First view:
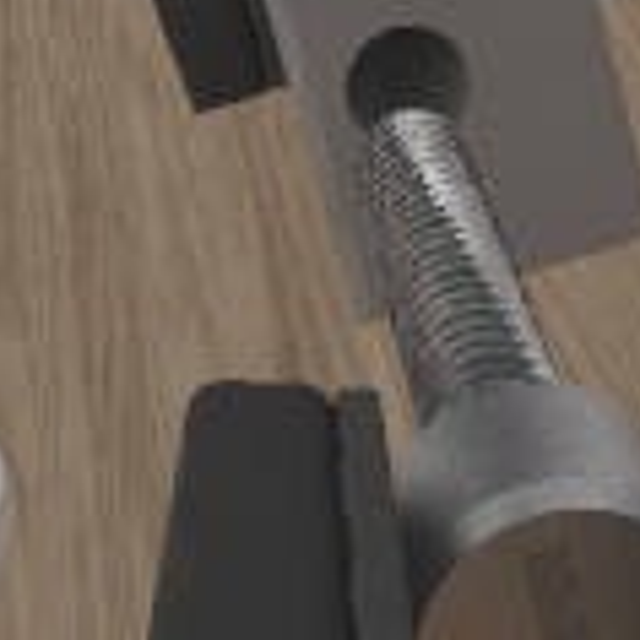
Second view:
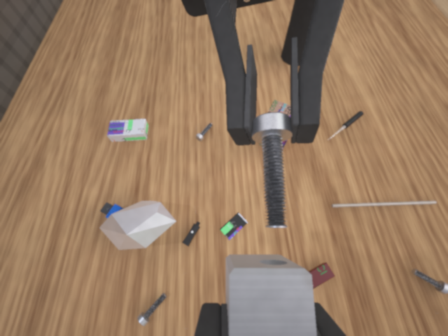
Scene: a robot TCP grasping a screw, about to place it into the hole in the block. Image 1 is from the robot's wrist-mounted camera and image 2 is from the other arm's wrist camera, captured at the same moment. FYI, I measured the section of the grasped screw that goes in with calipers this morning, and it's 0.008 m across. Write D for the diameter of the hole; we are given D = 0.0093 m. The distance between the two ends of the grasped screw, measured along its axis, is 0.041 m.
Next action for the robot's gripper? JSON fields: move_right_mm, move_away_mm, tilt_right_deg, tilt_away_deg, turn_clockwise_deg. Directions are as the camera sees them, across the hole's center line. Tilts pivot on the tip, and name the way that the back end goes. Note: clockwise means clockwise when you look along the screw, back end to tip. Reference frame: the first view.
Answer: {"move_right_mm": 1.5, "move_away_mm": 0.8, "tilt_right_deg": 0, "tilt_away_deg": 0, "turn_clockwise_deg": 0}
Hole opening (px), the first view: [408, 87]
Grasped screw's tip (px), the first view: [412, 163]
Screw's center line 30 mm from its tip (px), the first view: [514, 481]
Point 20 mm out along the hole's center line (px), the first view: [461, 239]
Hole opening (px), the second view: [273, 262]
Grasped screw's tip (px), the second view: [276, 227]
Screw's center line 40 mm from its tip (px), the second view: [271, 122]
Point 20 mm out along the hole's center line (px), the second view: [270, 202]
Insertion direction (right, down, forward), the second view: [-0.01, 0.97, -0.24]
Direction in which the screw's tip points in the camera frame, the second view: [-0.01, 0.97, -0.24]
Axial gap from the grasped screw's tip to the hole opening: 11 mm
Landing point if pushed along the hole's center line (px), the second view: [278, 262]
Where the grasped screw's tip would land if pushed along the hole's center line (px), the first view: [386, 83]
